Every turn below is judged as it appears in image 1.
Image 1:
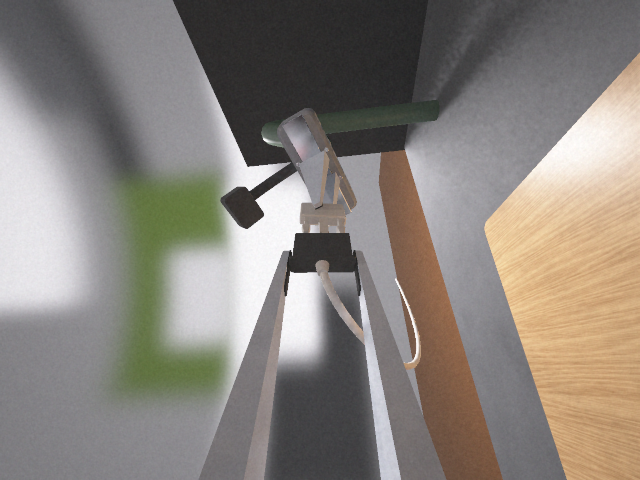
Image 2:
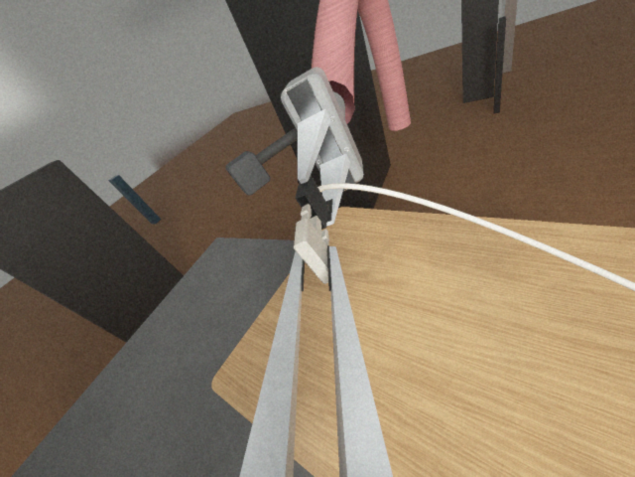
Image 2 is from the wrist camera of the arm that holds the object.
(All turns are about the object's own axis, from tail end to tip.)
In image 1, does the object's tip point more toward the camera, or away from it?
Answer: toward
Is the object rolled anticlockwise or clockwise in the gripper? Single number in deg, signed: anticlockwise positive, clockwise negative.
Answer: -31
